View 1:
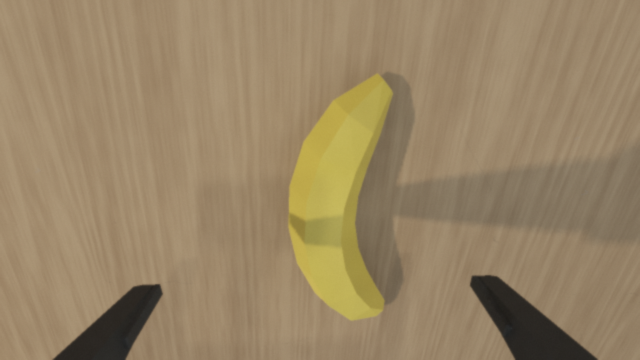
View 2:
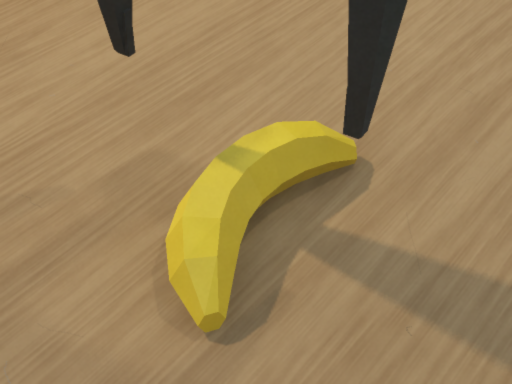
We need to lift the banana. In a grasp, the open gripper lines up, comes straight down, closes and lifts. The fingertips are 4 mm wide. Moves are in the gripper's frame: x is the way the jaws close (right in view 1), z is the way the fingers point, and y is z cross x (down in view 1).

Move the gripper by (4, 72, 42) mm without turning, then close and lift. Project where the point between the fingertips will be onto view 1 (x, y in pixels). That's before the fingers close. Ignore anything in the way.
(325, 334)

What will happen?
The fingers miss it, and close on air.

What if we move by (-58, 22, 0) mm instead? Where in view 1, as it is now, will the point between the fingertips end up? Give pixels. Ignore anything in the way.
(157, 336)

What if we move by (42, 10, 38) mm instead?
(408, 240)
